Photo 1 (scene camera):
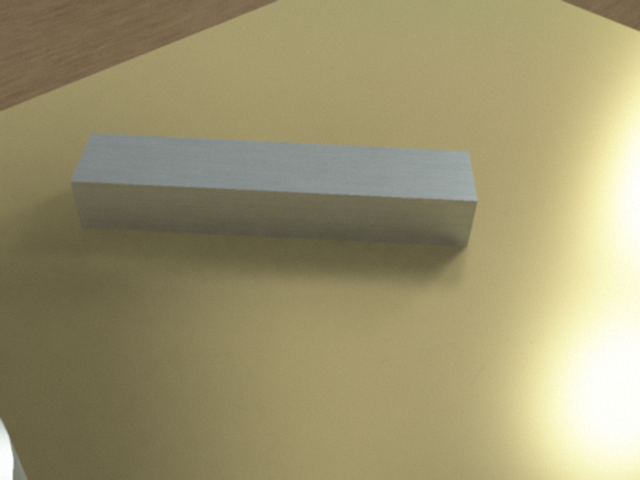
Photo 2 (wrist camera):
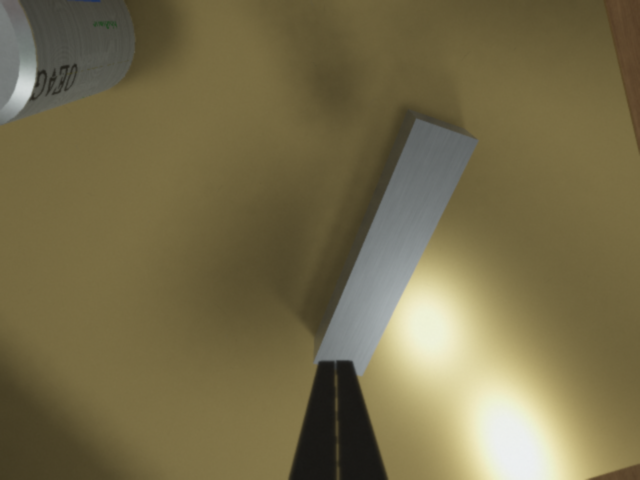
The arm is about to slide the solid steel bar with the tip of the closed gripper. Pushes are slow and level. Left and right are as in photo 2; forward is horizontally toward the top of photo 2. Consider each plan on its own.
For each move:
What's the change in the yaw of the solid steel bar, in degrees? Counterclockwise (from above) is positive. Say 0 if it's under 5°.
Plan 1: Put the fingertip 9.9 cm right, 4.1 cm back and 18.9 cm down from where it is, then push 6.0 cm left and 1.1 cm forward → 19
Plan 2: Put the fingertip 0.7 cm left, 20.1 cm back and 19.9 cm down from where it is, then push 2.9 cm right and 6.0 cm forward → 0
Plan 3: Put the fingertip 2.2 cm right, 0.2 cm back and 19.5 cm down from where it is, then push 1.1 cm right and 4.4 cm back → -9
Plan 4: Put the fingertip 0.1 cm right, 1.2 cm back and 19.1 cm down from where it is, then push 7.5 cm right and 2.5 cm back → -28
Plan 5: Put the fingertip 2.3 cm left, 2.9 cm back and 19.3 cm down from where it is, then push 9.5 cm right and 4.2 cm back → -31
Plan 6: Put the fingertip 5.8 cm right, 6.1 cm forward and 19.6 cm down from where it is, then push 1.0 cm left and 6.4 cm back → 0
